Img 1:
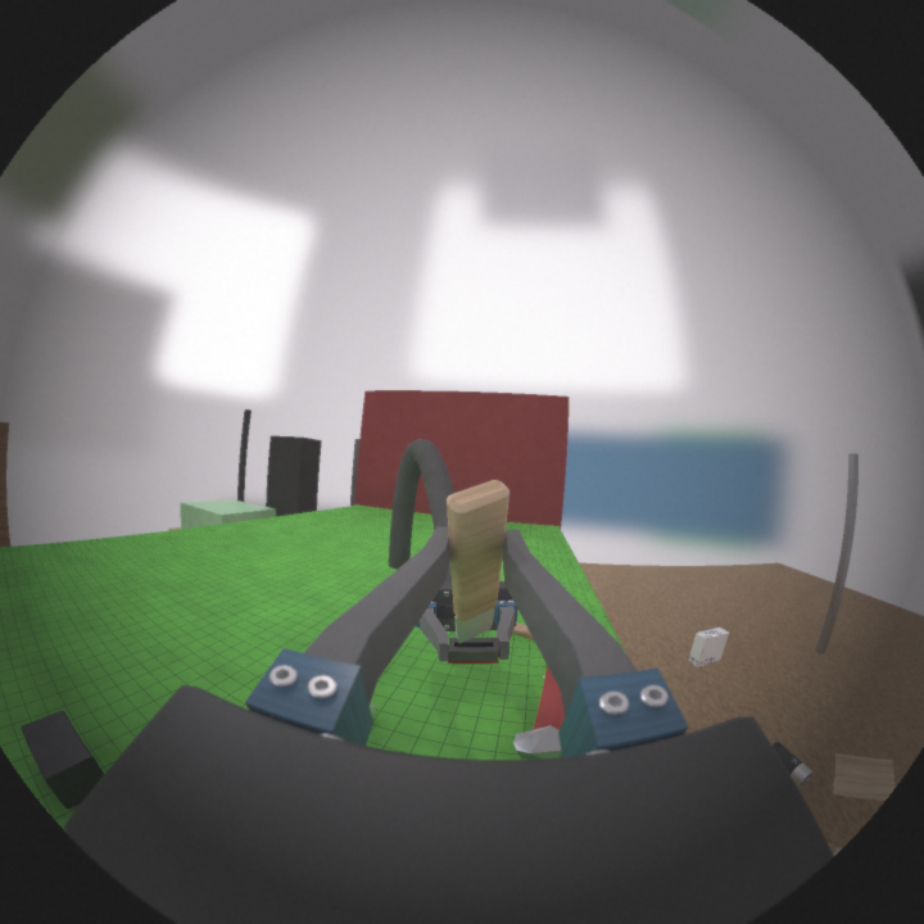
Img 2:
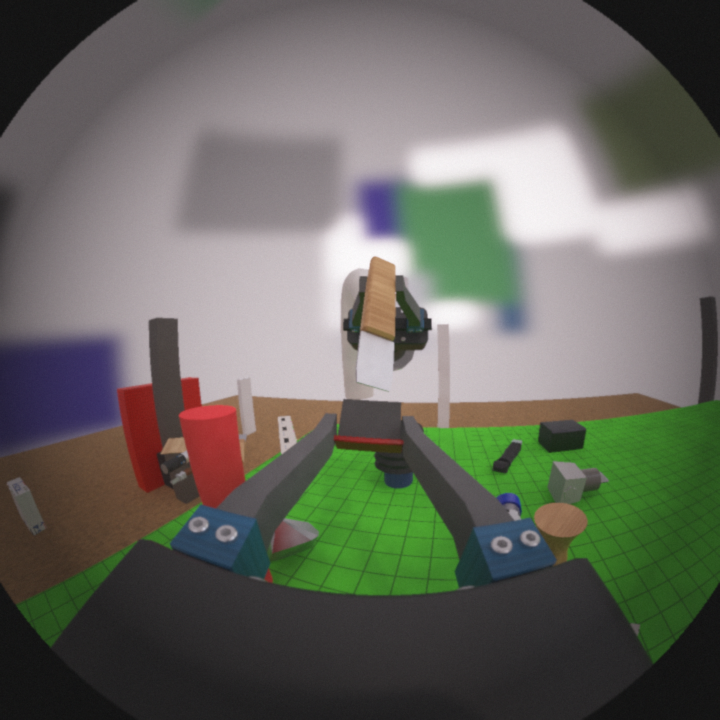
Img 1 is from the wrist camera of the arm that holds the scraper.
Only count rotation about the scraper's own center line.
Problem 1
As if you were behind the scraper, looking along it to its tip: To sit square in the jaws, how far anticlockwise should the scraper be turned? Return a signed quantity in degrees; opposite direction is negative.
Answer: -30.7
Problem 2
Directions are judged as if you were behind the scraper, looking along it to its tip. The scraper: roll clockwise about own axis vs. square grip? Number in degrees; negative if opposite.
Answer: -30.7
